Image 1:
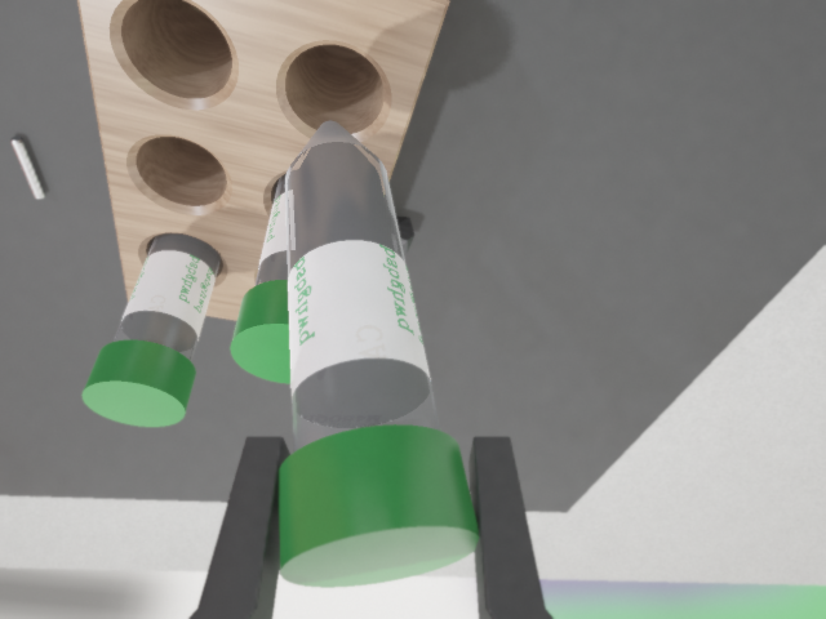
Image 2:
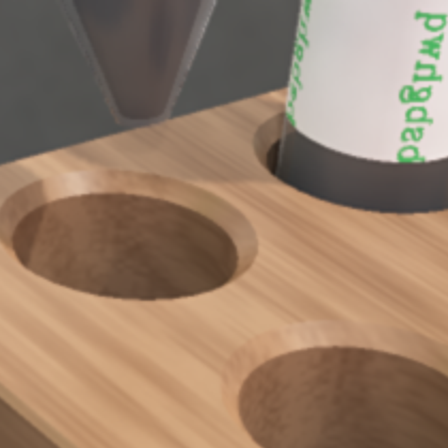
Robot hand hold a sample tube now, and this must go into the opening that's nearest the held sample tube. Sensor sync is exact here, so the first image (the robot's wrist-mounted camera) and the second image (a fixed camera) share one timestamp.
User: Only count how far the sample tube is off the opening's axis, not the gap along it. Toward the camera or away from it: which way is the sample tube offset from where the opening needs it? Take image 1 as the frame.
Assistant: Away
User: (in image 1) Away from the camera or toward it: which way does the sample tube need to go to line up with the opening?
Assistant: toward
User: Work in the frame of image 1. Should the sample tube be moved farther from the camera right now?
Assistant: No
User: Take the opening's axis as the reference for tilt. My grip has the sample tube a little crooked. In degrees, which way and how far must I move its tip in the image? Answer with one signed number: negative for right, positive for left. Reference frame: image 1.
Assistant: -9°
